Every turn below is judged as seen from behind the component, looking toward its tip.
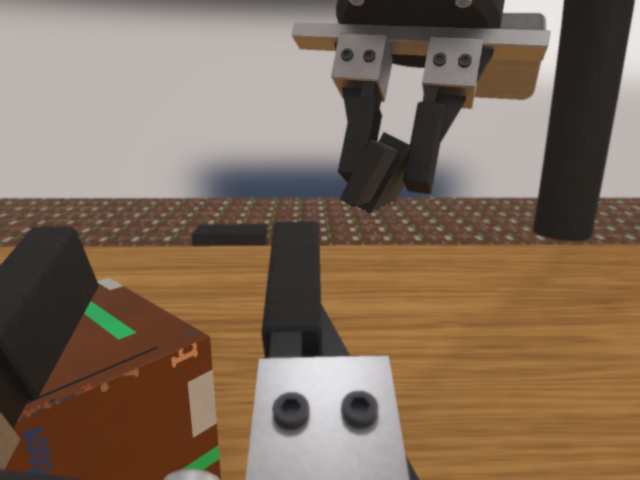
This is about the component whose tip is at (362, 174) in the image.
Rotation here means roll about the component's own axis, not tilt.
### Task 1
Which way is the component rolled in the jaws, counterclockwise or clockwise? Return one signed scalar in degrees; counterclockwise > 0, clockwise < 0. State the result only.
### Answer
21

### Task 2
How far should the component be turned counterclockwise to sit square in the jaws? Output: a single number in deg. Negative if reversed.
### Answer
-21
